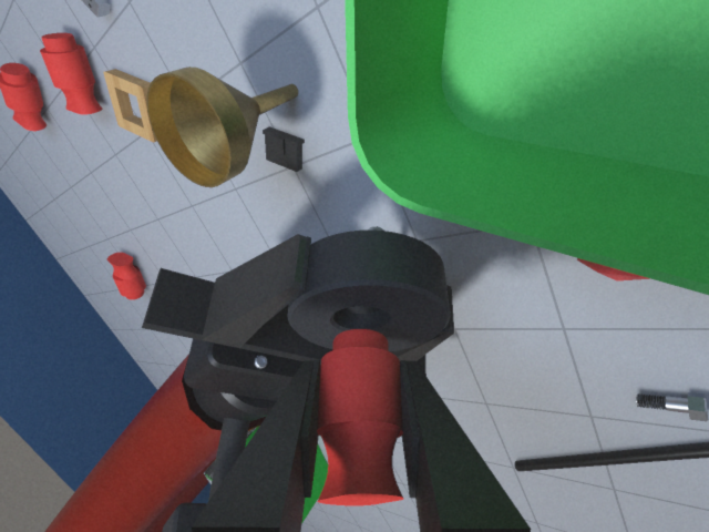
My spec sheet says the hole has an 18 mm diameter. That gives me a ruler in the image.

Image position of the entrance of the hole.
(361, 320)
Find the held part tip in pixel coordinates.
(360, 340)
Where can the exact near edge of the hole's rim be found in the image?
(361, 307)
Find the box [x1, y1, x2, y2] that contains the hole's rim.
[333, 307, 389, 332]
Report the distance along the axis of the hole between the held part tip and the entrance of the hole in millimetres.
8 mm
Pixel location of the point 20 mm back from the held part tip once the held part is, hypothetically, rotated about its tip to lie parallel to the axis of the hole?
(360, 408)
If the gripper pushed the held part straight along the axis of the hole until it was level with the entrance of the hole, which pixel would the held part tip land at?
(360, 318)
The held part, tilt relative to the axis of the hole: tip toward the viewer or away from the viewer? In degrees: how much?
2° away
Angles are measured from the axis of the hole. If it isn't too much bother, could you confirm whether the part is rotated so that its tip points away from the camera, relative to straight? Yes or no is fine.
Yes
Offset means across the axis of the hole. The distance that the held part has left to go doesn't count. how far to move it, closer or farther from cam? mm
farther, 2 mm
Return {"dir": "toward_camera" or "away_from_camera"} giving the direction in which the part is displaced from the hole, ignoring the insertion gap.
{"dir": "toward_camera"}
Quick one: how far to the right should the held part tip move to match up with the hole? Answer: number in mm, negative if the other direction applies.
0
